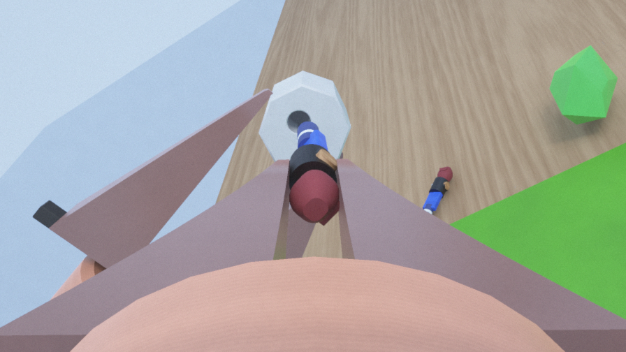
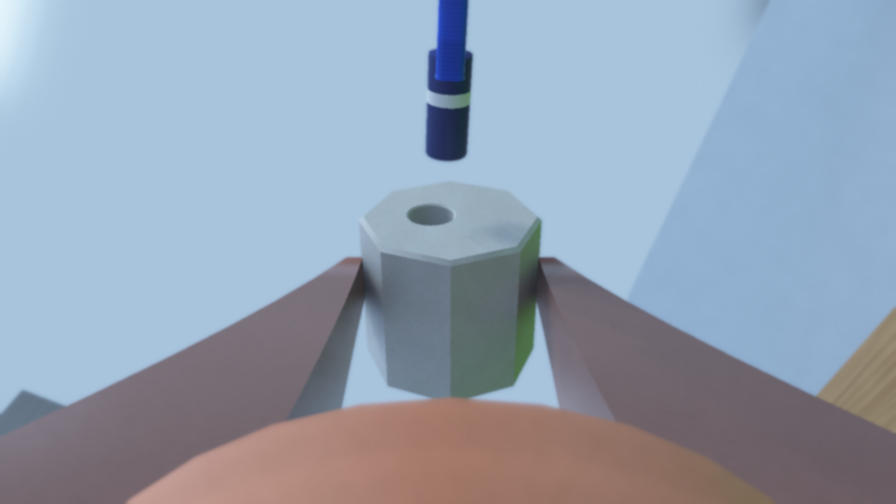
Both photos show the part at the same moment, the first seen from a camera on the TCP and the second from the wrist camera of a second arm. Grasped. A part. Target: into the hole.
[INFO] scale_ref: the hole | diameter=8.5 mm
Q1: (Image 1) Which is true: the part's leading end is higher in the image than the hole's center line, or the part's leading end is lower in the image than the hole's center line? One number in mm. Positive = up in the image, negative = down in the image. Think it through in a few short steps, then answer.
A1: Tip at (308, 131), hole at (299, 122)
Gap along the axis ≈ 11.2 mm
Pushed straight in, it lands at (308, 123)
Its miss has a component of 1.1 px down in the image
Scale that way ≈ 2.71 px/mm
Offset = 1.1 / 2.71 = 0.4 mm
Answer: -0.4
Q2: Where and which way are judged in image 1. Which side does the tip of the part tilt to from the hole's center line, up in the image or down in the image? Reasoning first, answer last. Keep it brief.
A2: Tip at (308, 131)
50 mm back along its center line: (313, 190)
If it were straight, that would be at (307, 184)
The difference has a component of 6.1 px down in the image
At about 3.69 px/mm, that's 6.1 / 3.69 = 1.7 mm
Its rear end leans asin(1.7 / 50) = 2° that way, so its tip points up in the image
Answer: Up
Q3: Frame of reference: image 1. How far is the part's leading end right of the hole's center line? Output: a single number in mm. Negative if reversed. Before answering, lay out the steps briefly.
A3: Tip at (308, 131), hole at (299, 122)
Gap along the axis ≈ 11.2 mm
Pushed straight in, it lands at (308, 123)
Its miss has a component of 9.3 px right
Scale that way ≈ 2.78 px/mm
Offset = 9.3 / 2.78 = 3.3 mm
Answer: +3.3
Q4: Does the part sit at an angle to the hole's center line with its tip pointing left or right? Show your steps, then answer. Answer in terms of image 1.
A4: Tip at (308, 131)
50 mm back along its center line: (313, 190)
If it were straight, that would be at (307, 184)
The difference has a component of 6.6 px right
At about 3.96 px/mm, that's 6.6 / 3.96 = 1.7 mm
Its rear end leans asin(1.7 / 50) = 2° that way, so its tip points left
Answer: Left
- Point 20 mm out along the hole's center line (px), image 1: (297, 137)
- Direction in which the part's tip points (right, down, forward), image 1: [-0.04, -0.37, 0.93]
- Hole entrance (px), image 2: (431, 214)
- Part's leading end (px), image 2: (446, 153)
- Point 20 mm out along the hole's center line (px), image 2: (429, 109)
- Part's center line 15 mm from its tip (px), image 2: (449, 71)
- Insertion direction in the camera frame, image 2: [0.00, 0.87, 0.49]
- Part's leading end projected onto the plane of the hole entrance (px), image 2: (446, 209)
